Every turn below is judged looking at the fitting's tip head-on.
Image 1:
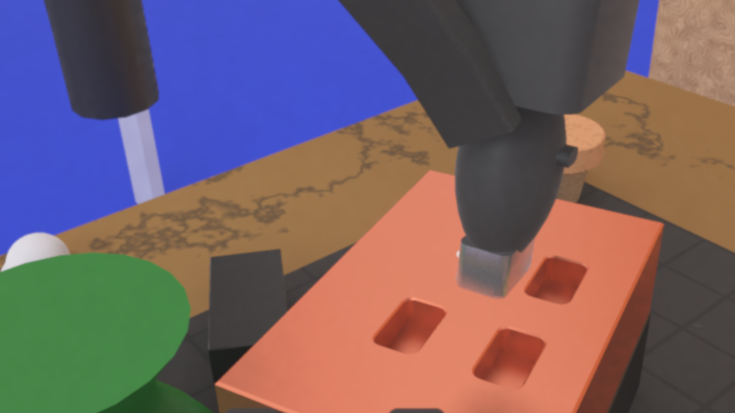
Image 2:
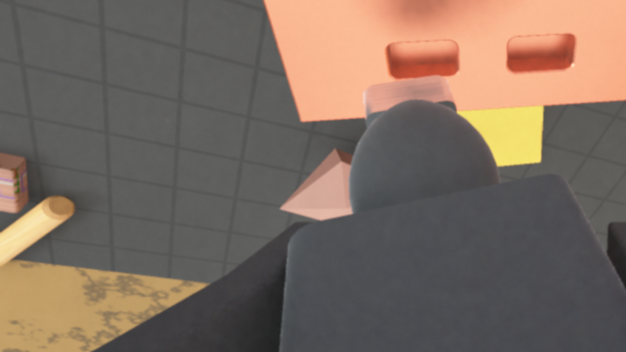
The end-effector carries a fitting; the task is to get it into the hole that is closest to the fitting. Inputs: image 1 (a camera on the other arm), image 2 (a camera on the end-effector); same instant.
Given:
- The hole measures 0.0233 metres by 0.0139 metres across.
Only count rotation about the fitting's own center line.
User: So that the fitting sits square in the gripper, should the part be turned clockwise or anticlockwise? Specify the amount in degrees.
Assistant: 1° clockwise
